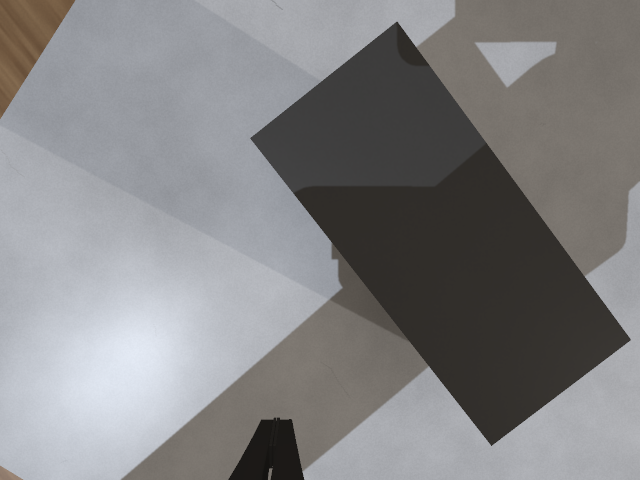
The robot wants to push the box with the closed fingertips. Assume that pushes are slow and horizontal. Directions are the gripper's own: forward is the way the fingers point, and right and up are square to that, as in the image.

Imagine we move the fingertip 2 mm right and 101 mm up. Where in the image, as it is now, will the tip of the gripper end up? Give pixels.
(280, 101)

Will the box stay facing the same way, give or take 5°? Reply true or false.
false
